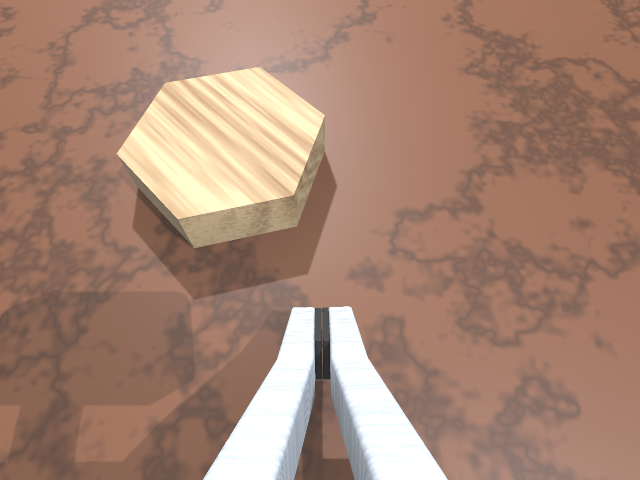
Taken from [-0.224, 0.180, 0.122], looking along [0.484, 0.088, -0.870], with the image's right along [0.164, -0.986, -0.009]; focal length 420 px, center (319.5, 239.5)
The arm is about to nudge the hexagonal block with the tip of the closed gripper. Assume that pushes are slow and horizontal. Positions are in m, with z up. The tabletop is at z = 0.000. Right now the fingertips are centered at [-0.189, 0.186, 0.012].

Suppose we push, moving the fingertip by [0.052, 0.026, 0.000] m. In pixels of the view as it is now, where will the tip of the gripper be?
[269, 164]

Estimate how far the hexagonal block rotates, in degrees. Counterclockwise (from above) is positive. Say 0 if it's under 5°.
9
